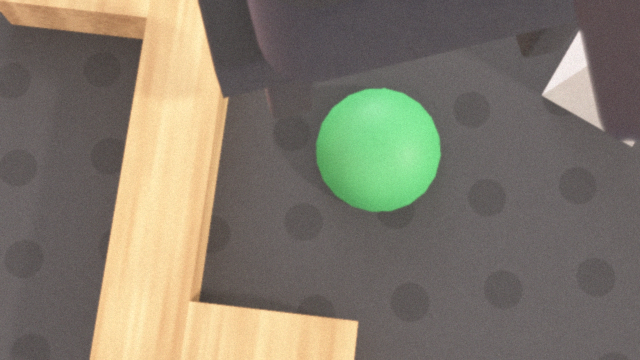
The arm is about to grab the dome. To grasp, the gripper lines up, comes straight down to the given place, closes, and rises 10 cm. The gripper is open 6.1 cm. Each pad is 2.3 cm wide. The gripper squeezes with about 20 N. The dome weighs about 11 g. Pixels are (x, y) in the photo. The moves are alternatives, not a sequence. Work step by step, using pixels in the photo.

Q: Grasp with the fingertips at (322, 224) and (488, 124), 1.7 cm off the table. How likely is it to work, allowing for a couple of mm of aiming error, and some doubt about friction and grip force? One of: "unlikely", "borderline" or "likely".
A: Way in: clear.
The fingers overlap it by 0.3 cm from their tips.
They meet a corner or a slope.
That's too steep for friction to hold.
Answer: unlikely

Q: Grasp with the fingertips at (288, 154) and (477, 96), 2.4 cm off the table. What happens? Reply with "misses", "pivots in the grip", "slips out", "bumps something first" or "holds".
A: Way in: clear.
Between the pads: nothing. They close 0.3 cm short of it.
Answer: misses
